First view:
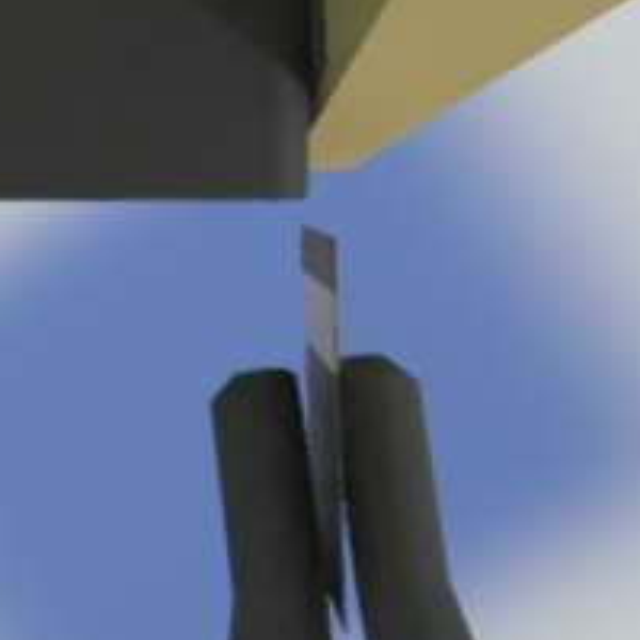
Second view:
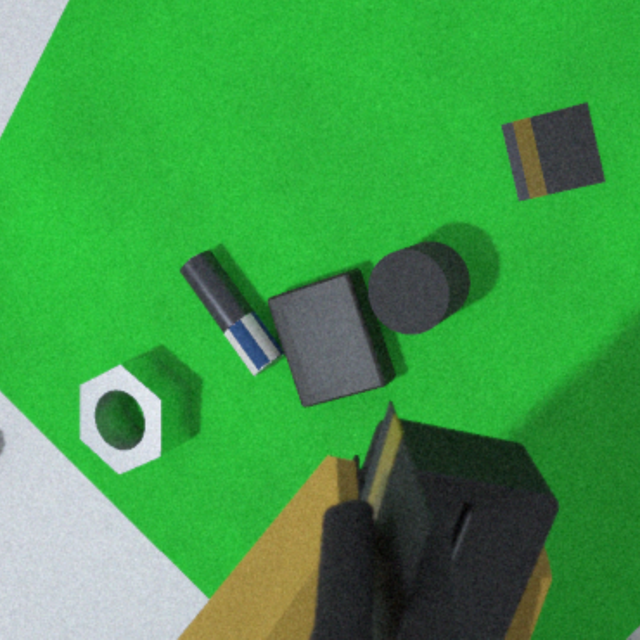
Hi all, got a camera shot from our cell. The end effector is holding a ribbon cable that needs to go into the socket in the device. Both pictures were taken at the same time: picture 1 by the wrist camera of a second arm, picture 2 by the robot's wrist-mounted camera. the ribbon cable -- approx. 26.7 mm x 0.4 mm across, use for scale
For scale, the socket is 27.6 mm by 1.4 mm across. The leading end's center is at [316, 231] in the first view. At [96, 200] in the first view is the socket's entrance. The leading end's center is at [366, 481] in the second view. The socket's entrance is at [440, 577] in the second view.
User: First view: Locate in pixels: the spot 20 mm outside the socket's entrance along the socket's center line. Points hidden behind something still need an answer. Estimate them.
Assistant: [96, 474]
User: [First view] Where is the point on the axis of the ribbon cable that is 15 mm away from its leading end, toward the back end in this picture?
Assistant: [322, 414]
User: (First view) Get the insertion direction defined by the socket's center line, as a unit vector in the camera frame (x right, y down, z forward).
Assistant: [0.00, -1.00, 0.03]
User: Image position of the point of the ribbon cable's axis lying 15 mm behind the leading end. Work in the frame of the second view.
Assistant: [381, 544]
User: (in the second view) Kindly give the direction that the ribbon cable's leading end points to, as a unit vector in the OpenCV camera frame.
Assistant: [-0.15, -0.26, 0.95]
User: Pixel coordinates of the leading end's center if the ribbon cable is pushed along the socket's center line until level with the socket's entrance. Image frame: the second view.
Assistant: [364, 472]
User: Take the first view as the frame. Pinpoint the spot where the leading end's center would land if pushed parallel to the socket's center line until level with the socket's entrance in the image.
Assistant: [316, 202]
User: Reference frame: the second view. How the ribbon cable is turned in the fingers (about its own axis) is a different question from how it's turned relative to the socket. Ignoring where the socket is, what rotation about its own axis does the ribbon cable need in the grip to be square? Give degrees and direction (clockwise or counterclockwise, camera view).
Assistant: 15.5° counterclockwise
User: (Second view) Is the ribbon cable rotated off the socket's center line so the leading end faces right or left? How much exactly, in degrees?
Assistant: Right, 0.8 deg
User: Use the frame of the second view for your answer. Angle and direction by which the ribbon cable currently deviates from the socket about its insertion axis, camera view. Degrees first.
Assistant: 2.4° counterclockwise
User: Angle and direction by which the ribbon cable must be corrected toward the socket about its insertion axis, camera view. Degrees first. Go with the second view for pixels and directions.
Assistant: 2.4° clockwise
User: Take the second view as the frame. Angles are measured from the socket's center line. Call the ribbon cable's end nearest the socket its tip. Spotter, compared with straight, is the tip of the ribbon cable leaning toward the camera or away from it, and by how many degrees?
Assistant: Away from the camera, 2.4°
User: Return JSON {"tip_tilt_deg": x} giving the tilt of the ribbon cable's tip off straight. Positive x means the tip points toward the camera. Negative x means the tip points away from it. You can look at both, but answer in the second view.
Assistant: {"tip_tilt_deg": -2.4}
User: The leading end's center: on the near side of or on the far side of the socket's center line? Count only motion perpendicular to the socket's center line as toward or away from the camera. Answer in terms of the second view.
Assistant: Near side
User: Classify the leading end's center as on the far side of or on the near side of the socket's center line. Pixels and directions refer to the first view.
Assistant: Far side
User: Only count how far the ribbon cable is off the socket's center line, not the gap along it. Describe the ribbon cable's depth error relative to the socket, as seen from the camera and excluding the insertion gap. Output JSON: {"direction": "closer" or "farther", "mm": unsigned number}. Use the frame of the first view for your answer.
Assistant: {"direction": "farther", "mm": 17.1}
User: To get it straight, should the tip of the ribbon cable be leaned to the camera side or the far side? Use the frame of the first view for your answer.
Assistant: Lean it 1.7° to the far side.
